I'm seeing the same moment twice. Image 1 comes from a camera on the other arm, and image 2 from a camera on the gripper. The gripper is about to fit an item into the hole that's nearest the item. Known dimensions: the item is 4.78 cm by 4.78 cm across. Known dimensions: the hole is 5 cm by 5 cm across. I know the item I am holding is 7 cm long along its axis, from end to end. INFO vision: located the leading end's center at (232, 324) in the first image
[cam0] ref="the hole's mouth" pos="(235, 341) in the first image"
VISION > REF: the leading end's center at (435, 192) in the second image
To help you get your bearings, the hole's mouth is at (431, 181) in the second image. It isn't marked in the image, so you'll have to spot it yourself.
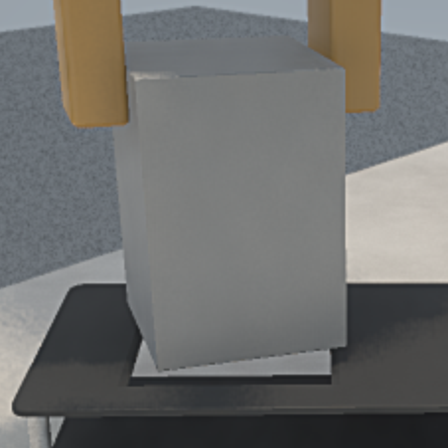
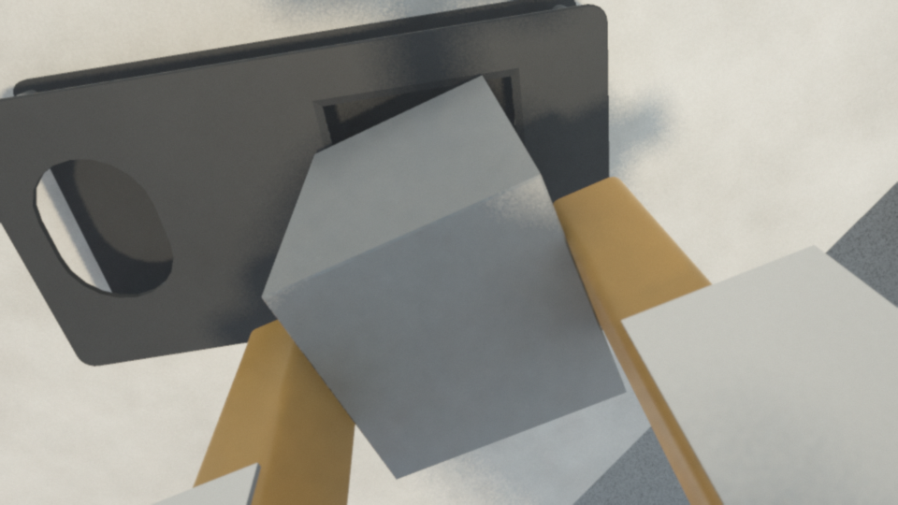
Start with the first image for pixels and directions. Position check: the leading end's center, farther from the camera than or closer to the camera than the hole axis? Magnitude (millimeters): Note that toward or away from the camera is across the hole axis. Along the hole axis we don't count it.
2.1 mm farther

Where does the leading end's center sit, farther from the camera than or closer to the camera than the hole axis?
farther

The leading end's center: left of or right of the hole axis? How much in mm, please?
0.5 mm left

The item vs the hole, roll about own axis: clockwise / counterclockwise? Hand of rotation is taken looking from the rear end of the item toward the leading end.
counterclockwise
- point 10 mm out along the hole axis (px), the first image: (233, 306)
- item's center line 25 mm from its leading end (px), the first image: (228, 234)
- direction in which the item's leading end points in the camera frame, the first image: [-0.02, 0.91, 0.42]
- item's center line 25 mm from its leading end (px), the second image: (441, 233)
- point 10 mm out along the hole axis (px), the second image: (433, 195)
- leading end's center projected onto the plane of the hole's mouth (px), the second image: (434, 187)
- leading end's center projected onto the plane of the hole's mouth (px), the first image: (233, 338)

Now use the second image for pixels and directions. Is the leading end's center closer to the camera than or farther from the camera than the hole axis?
farther
